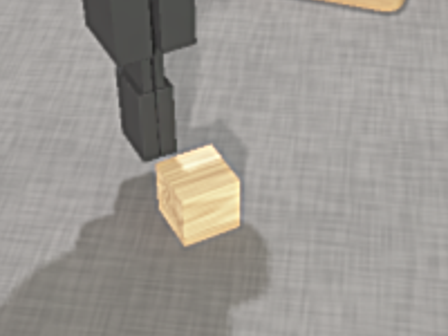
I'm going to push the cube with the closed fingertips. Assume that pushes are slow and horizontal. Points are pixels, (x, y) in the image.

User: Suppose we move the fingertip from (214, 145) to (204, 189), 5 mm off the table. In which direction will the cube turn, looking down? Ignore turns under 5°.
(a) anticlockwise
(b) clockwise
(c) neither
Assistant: b
